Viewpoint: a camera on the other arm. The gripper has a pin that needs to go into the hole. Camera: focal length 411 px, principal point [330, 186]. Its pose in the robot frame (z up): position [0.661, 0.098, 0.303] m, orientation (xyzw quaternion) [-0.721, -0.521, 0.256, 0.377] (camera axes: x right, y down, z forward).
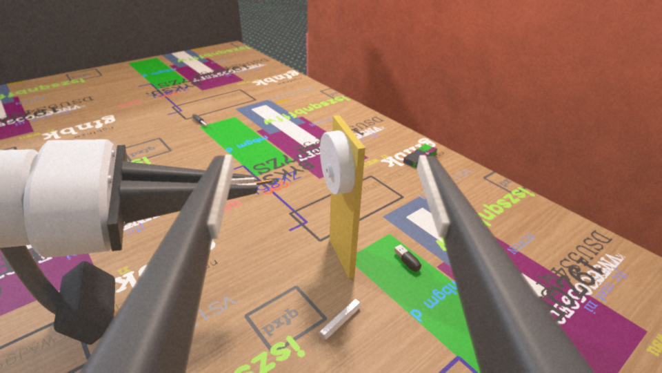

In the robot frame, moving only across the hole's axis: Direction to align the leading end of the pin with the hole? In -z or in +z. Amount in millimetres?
0.4 mm +z

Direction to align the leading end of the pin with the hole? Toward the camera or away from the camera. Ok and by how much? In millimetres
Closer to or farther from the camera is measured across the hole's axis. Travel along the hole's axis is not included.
Hard to tell from this view: somewhere between 5.0 mm toward and 8.0 mm away. I'd look again from closer, or from another side.

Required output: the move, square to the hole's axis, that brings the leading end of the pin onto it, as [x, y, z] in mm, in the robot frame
[0.0, 0.0, 0.4]

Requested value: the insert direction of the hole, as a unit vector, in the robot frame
[0.00, 1.00, 0.00]

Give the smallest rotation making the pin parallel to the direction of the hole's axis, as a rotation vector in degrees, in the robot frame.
[0, 0, 0]

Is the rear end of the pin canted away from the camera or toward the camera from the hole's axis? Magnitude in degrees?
Hard to tell from this view: somewhere between 45° toward and 6° away. I'd look again from closer, or from another side.
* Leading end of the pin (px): [275, 180]
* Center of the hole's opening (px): [326, 171]
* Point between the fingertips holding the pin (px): [255, 184]
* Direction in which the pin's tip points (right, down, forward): [0.95, -0.17, 0.28]
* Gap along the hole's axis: 44.3 mm
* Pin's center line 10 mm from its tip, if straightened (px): [262, 182]
